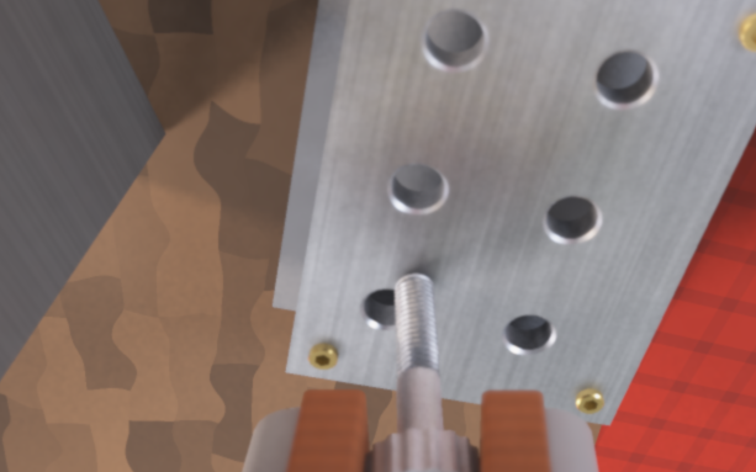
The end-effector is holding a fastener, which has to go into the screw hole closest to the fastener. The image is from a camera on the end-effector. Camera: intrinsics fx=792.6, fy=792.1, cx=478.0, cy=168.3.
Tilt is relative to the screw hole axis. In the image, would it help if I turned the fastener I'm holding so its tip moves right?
Yes
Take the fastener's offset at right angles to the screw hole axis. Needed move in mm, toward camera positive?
-5 mm
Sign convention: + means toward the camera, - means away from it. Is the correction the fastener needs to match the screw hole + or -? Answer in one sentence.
The correction is -.
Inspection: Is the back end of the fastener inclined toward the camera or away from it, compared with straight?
The back end is inclined 4.7° away from the camera.
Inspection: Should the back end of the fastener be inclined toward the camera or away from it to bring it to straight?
The back end should be inclined 4.7° toward the camera.
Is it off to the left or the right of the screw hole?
right
